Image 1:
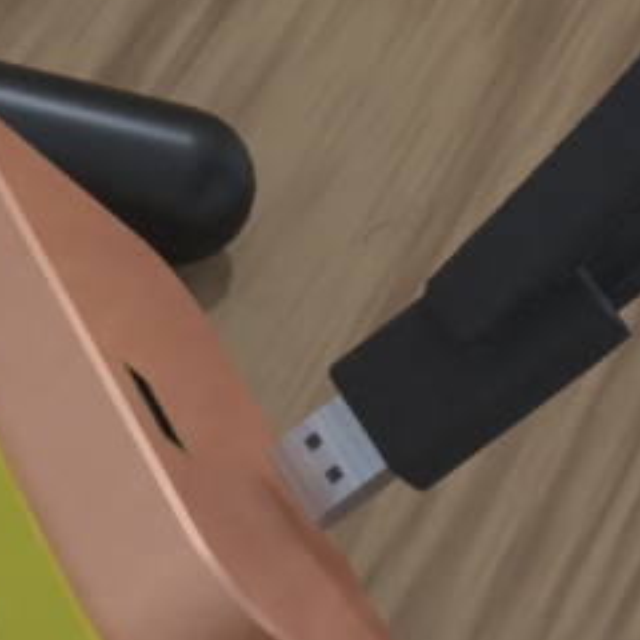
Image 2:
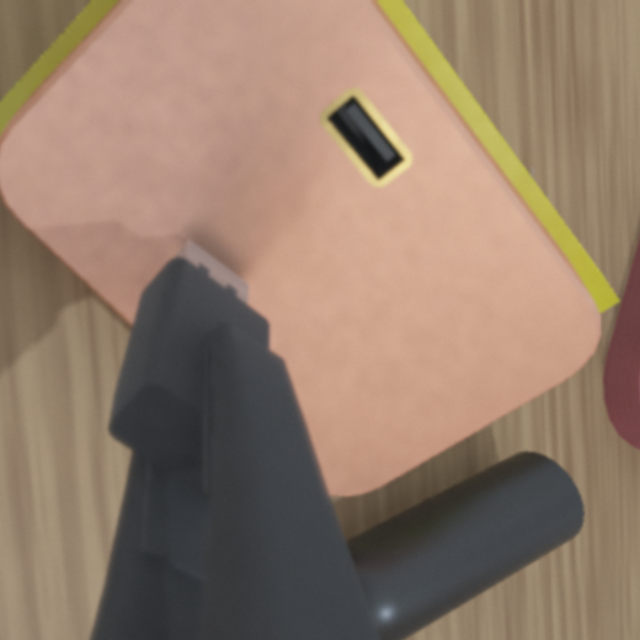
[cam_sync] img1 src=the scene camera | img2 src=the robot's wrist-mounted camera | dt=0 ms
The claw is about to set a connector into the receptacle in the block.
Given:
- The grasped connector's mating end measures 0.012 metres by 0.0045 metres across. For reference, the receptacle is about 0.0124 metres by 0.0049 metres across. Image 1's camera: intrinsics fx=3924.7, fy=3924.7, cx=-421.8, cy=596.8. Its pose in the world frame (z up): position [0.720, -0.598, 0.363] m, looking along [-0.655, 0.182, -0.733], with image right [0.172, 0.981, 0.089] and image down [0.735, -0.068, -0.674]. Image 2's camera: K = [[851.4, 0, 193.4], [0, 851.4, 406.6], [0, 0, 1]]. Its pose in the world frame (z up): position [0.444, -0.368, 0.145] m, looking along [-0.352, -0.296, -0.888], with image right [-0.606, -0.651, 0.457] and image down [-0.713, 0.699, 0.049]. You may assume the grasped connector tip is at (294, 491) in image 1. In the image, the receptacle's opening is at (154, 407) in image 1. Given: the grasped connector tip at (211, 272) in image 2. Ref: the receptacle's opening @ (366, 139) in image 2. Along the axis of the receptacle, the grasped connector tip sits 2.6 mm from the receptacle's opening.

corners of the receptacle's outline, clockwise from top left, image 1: (123, 363), (145, 380), (185, 453), (164, 436)
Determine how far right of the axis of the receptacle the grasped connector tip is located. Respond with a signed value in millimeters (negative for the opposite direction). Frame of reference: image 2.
-23.2
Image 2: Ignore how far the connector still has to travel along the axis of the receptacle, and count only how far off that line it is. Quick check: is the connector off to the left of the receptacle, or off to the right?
It's off to the left.
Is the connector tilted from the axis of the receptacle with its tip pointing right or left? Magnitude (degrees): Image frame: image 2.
0°
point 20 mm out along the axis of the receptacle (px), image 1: (290, 303)
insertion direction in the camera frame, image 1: [-0.74, 0.59, 0.33]
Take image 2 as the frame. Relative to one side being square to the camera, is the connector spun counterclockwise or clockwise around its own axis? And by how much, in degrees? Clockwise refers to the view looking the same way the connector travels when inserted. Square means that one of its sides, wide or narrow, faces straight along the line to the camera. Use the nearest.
clockwise, 31°
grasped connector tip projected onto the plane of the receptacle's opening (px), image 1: (277, 503)
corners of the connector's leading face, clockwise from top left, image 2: (189, 238), (250, 284), (231, 304), (171, 259)
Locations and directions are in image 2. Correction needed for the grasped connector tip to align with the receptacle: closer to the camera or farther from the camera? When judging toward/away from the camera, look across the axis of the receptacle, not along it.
closer
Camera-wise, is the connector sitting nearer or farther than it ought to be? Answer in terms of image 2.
farther
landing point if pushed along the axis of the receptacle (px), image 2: (212, 264)
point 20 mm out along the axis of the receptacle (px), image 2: (380, 193)
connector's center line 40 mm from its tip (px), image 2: (189, 429)
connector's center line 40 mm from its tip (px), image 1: (562, 289)
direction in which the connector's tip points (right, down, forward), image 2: [0.08, -0.59, 0.81]
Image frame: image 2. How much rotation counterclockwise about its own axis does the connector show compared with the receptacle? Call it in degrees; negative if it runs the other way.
9
